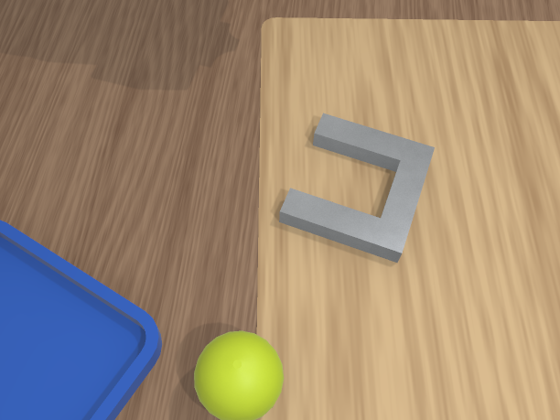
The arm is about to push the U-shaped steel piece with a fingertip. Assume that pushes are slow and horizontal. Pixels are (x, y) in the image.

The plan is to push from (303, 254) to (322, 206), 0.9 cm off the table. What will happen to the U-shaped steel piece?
It slides, and turns clockwise by about 10° (seen from above).
